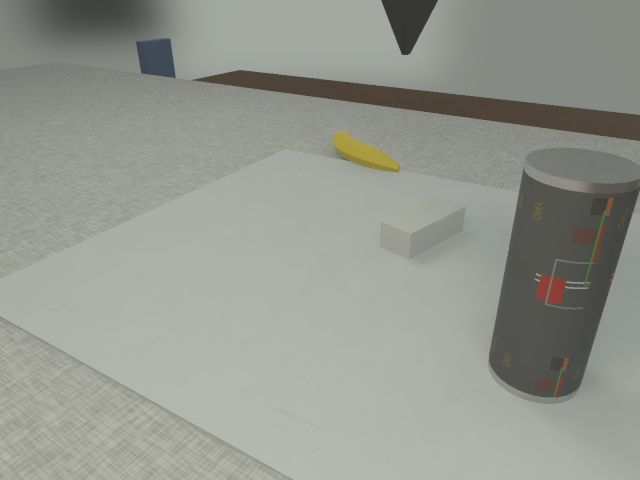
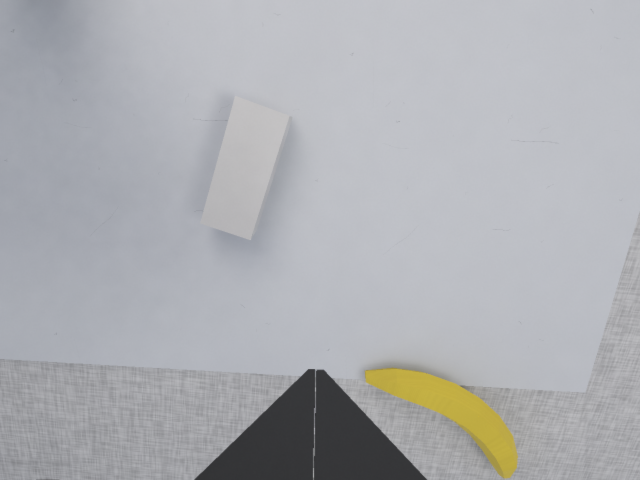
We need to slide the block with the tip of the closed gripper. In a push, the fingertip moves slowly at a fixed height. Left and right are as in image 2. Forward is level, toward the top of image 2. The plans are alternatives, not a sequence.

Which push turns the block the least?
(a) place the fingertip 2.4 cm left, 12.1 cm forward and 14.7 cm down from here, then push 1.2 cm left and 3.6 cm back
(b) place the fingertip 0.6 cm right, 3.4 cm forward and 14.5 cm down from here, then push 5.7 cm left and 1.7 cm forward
(a)

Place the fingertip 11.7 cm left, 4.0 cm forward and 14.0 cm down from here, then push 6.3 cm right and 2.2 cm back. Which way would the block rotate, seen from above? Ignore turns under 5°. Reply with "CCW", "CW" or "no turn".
CCW

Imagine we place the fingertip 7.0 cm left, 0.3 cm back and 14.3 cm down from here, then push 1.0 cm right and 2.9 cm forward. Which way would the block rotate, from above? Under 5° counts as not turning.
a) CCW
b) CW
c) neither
c

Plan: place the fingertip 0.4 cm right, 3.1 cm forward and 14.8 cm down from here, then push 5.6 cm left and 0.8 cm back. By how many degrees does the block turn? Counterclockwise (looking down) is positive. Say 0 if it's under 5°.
-26

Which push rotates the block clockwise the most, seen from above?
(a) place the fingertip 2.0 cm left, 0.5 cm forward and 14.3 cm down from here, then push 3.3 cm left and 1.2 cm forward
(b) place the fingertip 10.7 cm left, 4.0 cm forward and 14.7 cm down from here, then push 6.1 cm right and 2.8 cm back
(a)

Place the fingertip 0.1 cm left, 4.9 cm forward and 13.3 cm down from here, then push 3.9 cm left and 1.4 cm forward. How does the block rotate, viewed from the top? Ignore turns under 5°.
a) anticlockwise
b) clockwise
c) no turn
a

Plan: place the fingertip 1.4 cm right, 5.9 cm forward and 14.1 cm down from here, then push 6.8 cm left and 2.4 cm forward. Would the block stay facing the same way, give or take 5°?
No.

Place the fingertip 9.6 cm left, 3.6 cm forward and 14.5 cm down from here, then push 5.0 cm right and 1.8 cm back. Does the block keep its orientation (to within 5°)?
No.

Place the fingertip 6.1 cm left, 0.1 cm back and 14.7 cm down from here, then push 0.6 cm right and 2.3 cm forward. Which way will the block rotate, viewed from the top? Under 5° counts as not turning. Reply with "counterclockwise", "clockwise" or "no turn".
no turn

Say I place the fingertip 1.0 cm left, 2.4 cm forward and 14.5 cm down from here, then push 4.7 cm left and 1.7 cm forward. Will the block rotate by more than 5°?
Yes
